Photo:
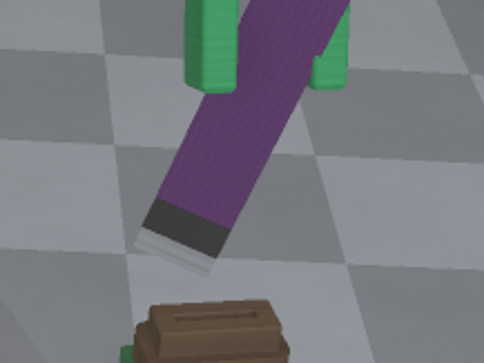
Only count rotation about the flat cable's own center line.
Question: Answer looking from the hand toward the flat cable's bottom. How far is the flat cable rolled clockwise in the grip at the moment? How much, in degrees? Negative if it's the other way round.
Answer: 23
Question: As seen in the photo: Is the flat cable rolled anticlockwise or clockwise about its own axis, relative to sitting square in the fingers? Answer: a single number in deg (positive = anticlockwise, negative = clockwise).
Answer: -23
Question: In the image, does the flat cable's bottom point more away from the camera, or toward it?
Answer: Away
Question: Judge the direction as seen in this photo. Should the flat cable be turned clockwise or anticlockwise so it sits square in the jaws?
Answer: Anticlockwise
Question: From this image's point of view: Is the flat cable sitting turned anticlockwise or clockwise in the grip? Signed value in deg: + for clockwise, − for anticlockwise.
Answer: 23
